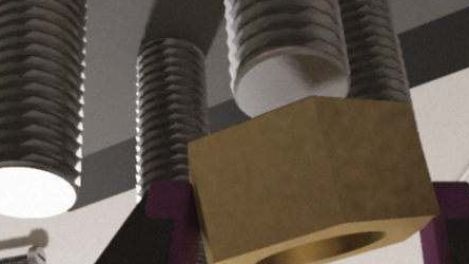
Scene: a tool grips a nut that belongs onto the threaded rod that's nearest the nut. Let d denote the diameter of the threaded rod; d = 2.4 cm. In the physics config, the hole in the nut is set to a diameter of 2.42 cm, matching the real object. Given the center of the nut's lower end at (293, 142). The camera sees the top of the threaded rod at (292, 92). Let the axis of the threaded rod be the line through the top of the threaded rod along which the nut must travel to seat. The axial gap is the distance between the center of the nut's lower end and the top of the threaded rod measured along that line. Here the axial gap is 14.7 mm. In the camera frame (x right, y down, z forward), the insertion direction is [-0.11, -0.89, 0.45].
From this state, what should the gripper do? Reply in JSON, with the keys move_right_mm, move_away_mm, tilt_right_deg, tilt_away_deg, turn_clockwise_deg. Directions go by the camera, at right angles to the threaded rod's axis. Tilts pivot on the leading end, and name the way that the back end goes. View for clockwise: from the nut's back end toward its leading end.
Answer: {"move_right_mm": 1.0, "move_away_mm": 4.1, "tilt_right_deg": -7, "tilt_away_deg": -17, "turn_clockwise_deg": 0}
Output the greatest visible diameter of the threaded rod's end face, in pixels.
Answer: 111
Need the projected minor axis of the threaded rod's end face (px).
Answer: 70
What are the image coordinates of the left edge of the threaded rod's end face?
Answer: (237, 98)
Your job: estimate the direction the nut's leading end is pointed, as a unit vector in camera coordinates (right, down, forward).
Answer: [-0.23, -0.96, 0.16]
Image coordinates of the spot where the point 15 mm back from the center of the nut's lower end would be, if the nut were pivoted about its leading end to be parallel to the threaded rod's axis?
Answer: (302, 214)
